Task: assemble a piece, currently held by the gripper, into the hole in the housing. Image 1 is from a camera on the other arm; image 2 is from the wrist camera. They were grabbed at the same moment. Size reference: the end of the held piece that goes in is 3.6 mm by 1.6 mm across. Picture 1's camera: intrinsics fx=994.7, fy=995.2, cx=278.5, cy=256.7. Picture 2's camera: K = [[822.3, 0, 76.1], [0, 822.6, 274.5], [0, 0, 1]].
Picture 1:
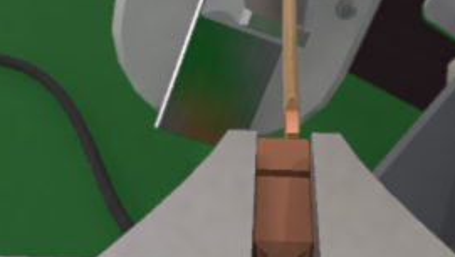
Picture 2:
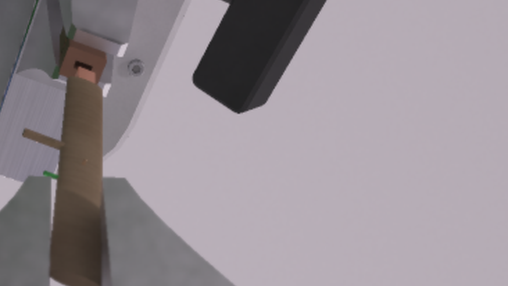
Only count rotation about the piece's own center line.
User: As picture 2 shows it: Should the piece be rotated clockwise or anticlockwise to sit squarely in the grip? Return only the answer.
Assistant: Anticlockwise
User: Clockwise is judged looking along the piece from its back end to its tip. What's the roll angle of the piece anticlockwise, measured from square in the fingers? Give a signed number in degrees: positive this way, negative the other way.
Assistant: -20.2
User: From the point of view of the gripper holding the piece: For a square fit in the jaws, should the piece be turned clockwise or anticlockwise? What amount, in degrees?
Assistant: 20.2° anticlockwise
